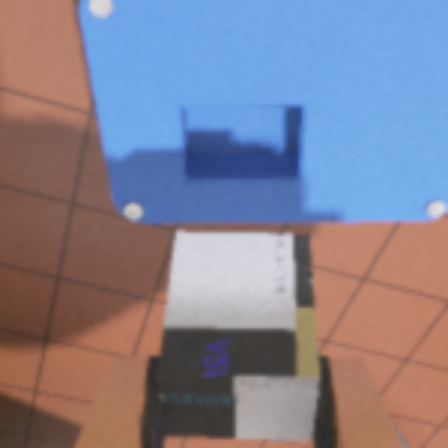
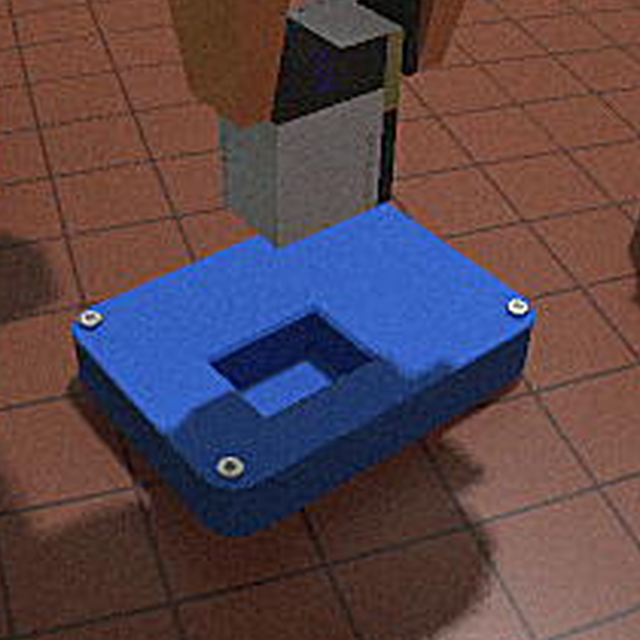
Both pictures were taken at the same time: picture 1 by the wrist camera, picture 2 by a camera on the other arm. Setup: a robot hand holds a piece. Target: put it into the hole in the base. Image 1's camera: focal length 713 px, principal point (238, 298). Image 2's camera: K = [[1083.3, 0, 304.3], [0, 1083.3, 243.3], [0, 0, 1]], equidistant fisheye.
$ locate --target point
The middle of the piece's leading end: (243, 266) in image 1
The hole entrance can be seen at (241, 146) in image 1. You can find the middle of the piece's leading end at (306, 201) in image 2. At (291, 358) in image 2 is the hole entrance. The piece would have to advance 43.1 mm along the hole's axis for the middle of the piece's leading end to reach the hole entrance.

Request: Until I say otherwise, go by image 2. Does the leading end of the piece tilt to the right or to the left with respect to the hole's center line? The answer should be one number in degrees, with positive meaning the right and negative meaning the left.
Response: 0
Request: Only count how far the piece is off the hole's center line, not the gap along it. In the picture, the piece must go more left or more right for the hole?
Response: More left
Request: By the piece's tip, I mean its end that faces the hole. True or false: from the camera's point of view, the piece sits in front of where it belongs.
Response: True
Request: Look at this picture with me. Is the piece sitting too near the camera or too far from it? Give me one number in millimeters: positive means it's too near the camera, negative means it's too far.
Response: +1.6 mm
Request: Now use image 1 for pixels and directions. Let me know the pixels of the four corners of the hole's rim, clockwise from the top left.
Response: (179, 110), (301, 108), (298, 180), (186, 181)
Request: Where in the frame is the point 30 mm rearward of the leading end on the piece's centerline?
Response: (239, 374)
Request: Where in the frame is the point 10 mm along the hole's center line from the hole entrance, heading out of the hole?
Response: (240, 168)
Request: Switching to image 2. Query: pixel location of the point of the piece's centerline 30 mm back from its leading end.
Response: (309, 66)
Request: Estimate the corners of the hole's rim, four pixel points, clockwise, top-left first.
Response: (208, 359), (314, 307), (373, 356), (265, 414)
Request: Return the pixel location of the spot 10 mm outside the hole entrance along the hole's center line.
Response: (292, 324)
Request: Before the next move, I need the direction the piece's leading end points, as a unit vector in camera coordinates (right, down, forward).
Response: [-0.02, 0.80, 0.61]
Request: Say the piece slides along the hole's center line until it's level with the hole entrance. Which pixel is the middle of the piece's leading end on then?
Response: (302, 363)
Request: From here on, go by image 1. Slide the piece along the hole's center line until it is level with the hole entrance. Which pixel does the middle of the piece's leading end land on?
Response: (245, 155)
